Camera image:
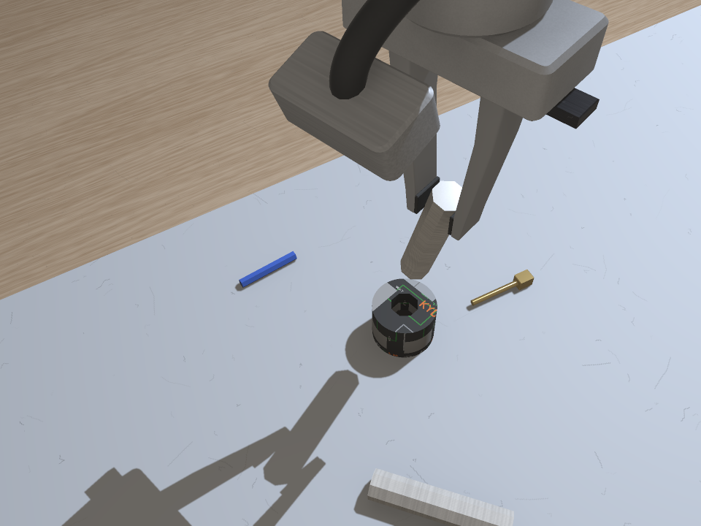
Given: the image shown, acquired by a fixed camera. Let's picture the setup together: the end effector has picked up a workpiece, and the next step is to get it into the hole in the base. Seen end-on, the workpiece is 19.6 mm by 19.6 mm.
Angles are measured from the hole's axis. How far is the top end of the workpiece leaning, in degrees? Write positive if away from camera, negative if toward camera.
-10.4°
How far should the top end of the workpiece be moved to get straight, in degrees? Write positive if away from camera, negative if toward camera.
+10.4°
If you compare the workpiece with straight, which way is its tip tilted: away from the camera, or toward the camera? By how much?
Away from the camera, 10.4 degrees
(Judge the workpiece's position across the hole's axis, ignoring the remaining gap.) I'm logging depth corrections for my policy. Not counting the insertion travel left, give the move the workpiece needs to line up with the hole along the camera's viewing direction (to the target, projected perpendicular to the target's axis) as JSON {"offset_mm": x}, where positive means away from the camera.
{"offset_mm": 2.2}
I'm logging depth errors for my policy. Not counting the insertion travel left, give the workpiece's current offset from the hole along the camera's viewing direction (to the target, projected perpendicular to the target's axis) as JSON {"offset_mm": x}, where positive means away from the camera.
{"offset_mm": -2.2}
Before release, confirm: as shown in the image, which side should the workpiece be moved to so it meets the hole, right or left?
Left
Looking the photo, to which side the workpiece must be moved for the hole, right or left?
Left
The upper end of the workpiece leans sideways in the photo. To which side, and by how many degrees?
Right, 10.1°
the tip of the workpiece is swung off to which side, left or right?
left
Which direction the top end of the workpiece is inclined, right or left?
It is inclined to the right.
